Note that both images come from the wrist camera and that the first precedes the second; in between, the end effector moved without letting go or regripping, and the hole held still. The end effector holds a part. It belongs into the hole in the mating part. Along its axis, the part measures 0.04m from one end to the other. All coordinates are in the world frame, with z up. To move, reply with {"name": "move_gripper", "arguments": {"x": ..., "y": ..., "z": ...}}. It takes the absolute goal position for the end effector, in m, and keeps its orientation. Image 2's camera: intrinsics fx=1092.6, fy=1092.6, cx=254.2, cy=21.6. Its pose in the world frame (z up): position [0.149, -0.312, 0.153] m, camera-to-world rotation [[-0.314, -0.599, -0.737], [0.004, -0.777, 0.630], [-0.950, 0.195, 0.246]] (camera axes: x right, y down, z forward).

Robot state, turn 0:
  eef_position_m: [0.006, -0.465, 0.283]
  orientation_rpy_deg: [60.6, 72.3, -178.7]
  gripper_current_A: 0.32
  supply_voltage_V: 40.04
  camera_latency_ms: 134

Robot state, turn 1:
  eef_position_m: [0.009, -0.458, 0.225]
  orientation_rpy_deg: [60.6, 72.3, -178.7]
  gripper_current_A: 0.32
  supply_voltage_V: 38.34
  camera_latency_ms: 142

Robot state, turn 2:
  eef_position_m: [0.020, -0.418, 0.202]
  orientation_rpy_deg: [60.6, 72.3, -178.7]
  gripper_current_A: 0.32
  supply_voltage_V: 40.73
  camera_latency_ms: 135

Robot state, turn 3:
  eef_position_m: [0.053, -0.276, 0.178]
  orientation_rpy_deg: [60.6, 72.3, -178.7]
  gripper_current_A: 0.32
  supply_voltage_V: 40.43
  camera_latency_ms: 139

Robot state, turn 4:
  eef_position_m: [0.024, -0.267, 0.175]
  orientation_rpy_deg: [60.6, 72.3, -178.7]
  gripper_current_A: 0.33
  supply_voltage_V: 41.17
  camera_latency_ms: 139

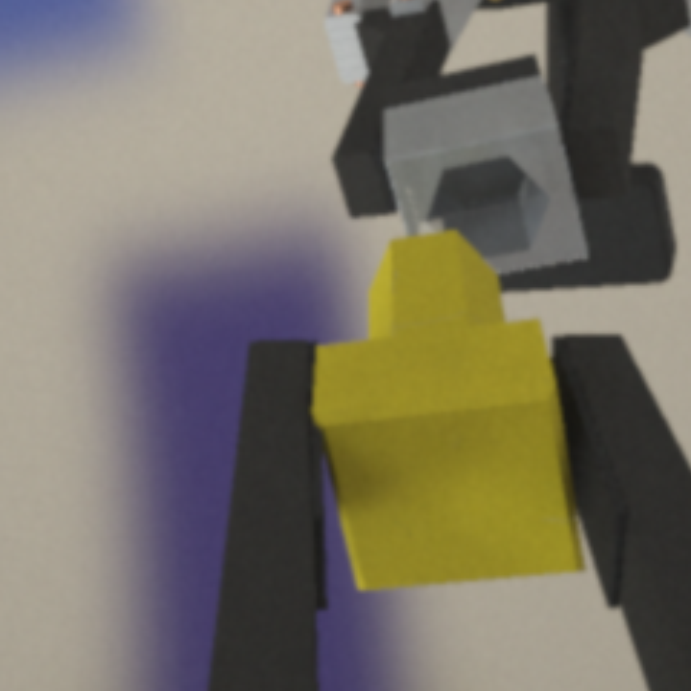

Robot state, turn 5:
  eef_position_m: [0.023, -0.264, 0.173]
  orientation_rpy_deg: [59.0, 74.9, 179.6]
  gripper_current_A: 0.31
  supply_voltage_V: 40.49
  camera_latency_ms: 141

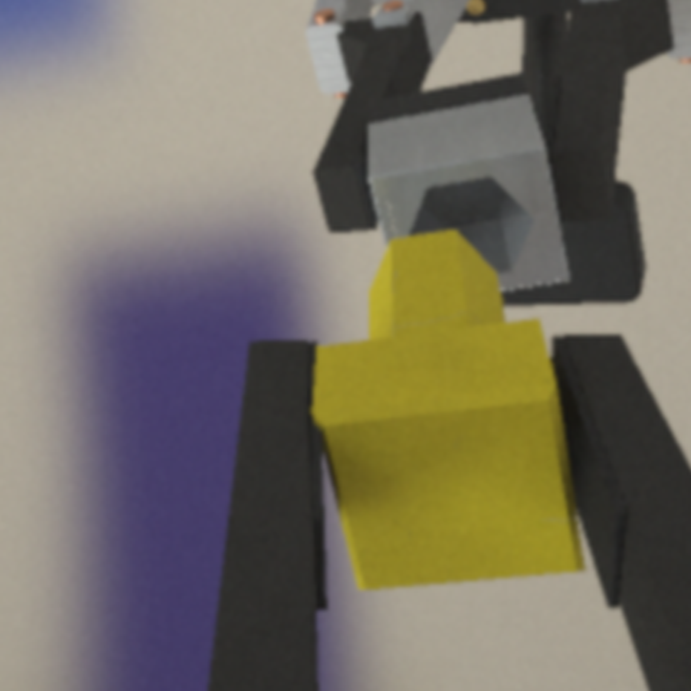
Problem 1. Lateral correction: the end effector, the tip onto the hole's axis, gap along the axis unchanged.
{"name": "move_gripper", "arguments": {"x": 0.024, "y": -0.263, "z": 0.167}}

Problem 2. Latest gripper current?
0.31 A

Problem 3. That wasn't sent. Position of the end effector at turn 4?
[0.024, -0.267, 0.175]
